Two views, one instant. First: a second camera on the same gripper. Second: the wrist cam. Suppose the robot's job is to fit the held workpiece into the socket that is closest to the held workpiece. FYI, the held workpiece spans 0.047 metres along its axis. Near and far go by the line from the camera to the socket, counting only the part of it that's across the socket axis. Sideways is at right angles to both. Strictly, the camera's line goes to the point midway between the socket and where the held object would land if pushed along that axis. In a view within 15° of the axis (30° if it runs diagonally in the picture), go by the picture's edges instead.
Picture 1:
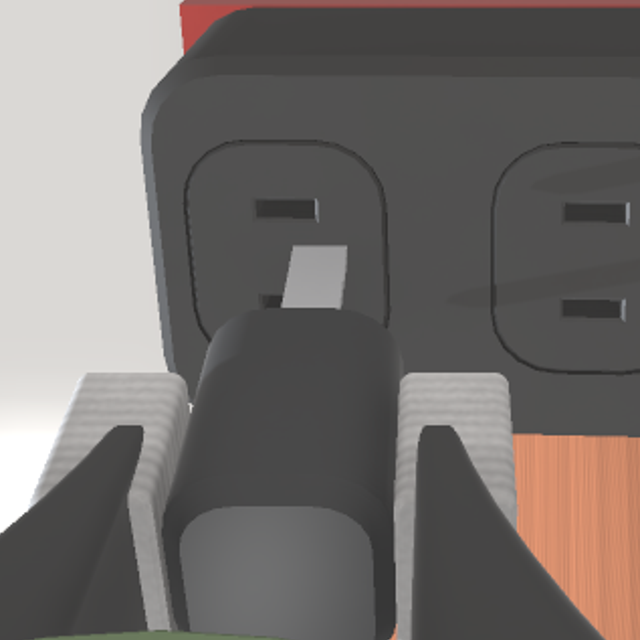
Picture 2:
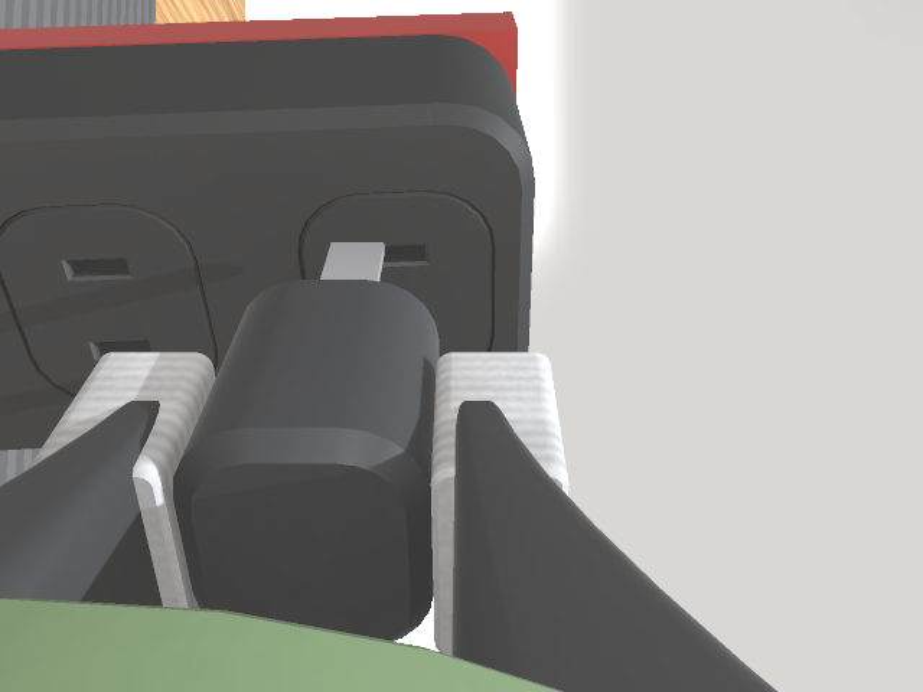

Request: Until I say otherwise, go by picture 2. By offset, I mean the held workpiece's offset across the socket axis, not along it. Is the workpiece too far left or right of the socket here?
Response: left
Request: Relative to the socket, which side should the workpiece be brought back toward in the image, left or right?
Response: Right
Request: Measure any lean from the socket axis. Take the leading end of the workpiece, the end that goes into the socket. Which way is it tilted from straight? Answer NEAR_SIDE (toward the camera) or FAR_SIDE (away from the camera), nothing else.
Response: FAR_SIDE
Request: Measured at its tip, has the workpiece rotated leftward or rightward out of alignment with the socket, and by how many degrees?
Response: Rightward, 4°
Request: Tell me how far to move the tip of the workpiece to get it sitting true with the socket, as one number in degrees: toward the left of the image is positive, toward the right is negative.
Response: 4°
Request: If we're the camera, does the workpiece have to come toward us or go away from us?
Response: away from us
